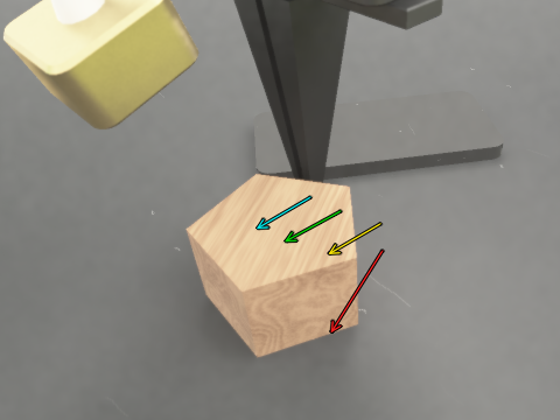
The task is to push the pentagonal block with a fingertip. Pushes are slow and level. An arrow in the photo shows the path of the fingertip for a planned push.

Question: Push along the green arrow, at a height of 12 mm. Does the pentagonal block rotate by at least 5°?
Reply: Yes.
